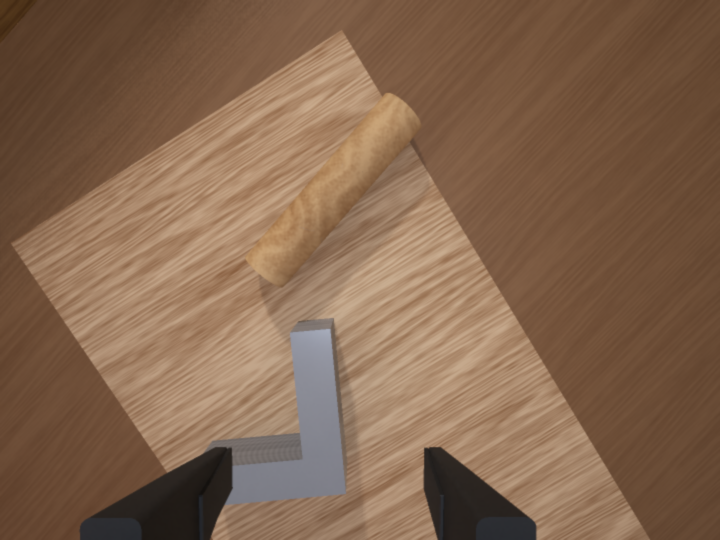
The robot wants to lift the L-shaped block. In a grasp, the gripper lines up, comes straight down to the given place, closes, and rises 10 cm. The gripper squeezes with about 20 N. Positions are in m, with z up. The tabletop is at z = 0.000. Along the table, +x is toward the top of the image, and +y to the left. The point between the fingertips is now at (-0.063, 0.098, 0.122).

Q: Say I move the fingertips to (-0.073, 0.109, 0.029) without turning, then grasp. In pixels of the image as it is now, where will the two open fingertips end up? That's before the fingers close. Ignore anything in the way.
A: (262, 399) and (379, 399)

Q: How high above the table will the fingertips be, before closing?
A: 0.029 m

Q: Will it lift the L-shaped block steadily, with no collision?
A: Yes
